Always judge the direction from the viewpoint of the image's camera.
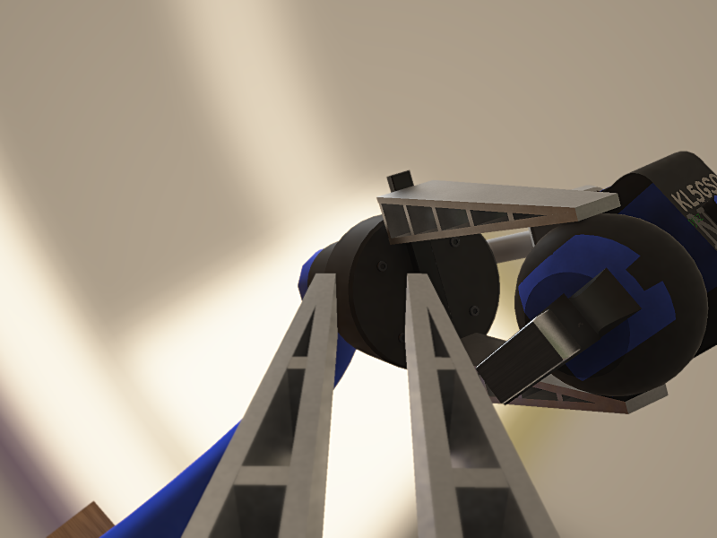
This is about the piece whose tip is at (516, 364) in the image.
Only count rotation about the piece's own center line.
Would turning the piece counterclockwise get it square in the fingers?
No
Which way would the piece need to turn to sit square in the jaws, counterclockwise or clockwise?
Clockwise
